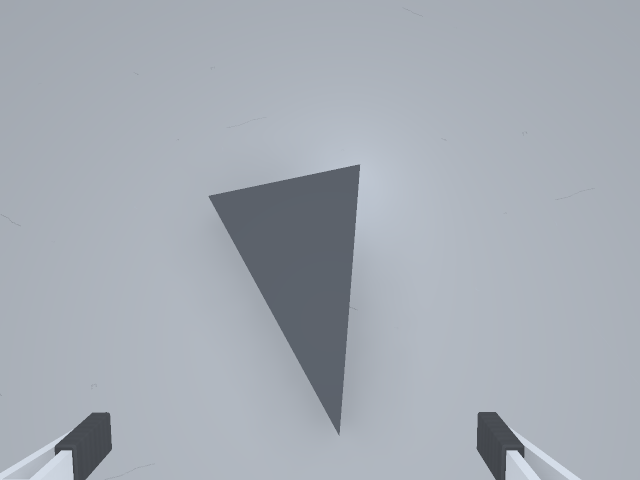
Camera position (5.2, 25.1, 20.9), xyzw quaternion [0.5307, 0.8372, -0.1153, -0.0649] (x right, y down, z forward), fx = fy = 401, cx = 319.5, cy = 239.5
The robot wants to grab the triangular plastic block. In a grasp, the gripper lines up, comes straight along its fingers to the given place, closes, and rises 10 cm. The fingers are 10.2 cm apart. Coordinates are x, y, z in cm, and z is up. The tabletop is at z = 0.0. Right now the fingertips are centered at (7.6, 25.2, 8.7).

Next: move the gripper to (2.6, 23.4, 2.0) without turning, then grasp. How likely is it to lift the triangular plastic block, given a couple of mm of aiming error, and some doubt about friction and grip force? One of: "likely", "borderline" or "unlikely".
borderline

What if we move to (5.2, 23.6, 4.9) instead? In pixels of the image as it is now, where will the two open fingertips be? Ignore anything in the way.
(162, 332) and (424, 331)

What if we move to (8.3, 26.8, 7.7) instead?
(161, 473) and (508, 473)

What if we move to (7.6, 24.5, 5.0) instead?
(148, 403) and (423, 402)
